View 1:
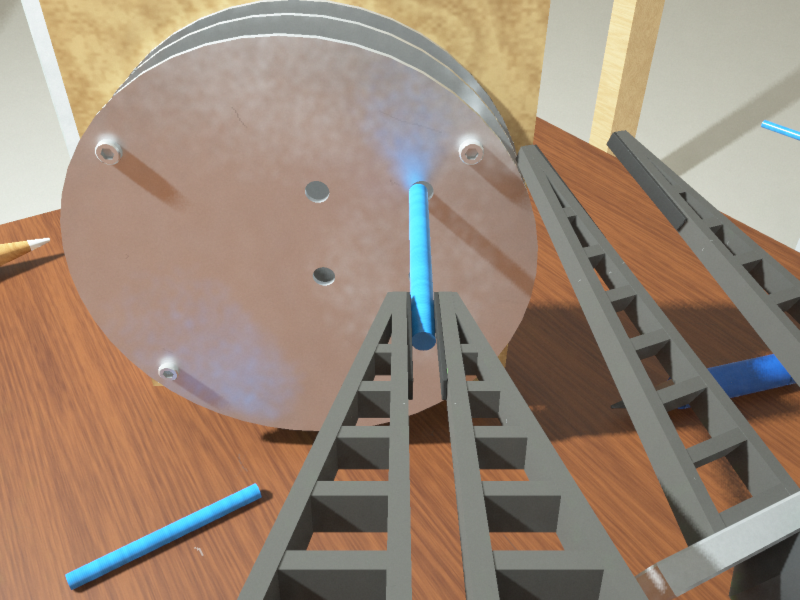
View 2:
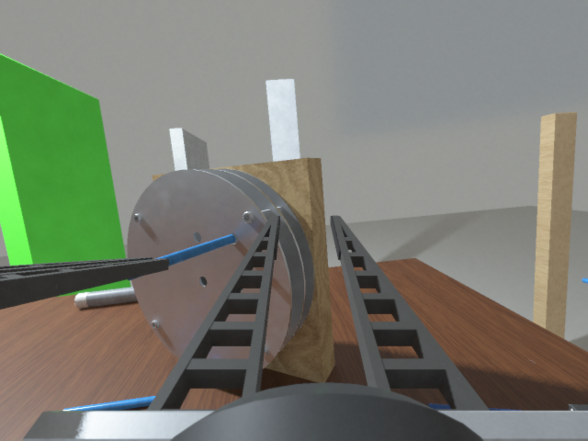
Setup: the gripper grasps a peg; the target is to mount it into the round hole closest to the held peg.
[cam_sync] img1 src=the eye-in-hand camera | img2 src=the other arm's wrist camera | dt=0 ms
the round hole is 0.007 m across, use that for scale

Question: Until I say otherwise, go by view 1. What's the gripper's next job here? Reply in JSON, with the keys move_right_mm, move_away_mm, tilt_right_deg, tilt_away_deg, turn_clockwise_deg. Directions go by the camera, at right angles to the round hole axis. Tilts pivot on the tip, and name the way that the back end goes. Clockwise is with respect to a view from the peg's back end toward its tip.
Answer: {"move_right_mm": 0.8, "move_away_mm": 0.1, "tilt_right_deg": 0, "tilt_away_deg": 0, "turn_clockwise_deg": 0}
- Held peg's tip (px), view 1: (418, 192)
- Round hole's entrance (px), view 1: (421, 191)
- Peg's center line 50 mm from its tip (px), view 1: (422, 300)
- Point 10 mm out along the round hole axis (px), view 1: (422, 209)
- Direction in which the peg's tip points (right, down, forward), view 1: [0.00, -0.61, 0.79]
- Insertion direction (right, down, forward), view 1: [0.00, -0.61, 0.79]
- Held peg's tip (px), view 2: (232, 238)
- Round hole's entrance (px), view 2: (233, 238)
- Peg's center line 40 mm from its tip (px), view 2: (177, 257)
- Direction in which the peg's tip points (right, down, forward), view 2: [0.46, -0.17, 0.87]
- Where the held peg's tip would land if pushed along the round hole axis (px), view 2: (232, 238)
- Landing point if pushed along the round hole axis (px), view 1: (418, 191)
